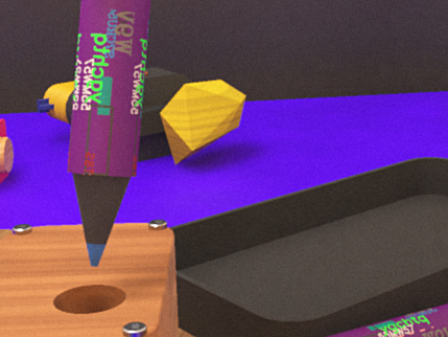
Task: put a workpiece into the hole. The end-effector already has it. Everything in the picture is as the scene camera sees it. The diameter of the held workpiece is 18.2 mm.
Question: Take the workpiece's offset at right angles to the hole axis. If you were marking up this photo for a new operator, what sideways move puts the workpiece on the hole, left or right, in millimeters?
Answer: Left, 1.7 mm
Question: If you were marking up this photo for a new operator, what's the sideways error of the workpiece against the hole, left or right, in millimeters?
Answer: Right, 1.7 mm
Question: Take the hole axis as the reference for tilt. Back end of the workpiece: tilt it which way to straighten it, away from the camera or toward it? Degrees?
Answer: Toward the camera, 14°
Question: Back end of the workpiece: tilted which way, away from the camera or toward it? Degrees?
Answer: Away from the camera, 14°
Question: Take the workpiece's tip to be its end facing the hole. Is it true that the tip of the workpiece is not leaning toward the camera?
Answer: No
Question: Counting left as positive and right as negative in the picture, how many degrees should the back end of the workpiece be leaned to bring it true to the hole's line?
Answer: 8°
